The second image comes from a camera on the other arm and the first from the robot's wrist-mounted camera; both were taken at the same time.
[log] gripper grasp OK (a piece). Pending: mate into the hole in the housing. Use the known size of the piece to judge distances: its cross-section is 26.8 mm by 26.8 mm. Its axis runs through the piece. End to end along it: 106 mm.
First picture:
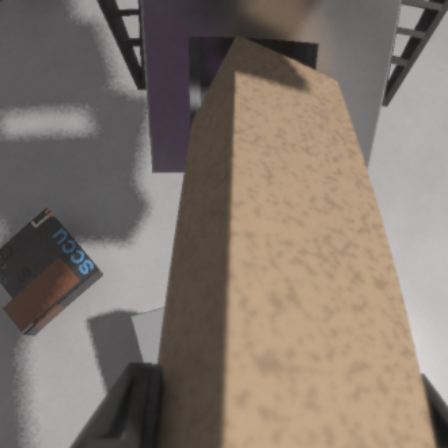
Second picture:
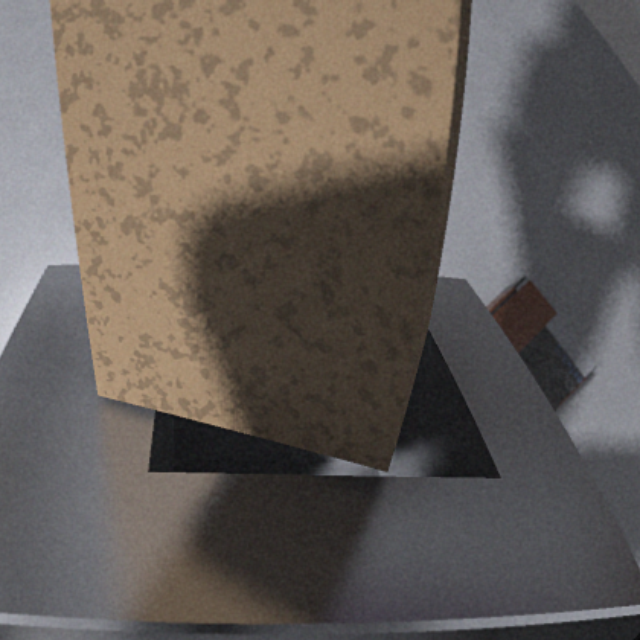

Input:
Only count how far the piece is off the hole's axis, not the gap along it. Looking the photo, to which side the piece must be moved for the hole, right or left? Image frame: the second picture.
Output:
Right
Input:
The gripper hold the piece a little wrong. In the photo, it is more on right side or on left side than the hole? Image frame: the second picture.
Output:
Left side
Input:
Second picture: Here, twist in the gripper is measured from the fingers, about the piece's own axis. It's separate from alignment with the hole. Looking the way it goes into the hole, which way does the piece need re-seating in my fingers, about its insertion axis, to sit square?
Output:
Counterclockwise
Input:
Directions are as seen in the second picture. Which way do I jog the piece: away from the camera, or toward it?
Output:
toward
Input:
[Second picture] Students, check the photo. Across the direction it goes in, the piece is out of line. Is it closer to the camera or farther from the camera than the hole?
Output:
Farther
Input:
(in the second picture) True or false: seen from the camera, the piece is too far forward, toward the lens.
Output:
False
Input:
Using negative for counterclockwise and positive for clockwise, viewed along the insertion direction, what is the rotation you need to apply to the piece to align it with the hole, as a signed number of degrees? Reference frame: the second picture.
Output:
-23°
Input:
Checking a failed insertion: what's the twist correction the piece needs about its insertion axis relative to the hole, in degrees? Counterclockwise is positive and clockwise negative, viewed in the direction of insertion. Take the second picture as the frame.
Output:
23°
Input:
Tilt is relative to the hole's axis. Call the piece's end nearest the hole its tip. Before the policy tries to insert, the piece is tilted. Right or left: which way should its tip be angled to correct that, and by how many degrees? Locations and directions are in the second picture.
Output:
Left, 2 degrees
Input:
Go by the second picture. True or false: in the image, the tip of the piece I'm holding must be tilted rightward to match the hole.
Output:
False
